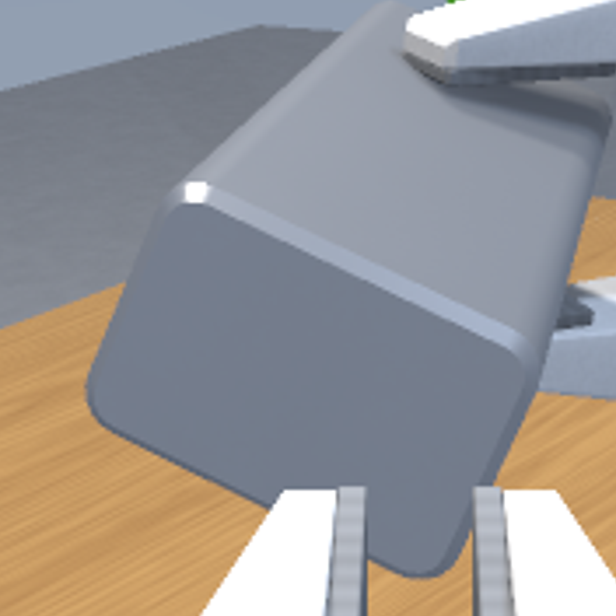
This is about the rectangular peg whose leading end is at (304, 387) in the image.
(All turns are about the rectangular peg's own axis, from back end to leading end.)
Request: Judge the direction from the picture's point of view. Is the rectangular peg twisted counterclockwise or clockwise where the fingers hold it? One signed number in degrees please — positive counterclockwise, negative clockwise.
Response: -19
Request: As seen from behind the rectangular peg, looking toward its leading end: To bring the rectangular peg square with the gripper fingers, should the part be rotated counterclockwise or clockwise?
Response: clockwise
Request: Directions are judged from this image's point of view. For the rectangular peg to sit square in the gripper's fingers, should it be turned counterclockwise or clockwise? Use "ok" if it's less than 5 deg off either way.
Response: counterclockwise
